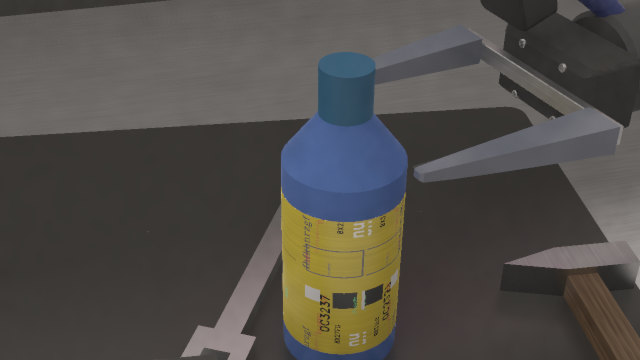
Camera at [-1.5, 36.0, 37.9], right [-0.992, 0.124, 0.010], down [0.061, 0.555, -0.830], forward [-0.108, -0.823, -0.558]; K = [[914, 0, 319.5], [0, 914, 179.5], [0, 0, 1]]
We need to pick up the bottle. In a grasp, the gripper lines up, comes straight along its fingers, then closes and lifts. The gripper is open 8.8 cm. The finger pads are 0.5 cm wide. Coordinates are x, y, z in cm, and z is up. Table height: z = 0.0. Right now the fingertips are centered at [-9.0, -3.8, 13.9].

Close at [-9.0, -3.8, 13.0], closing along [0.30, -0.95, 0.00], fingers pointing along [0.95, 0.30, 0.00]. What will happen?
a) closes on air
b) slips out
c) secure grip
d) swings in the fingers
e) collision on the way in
b
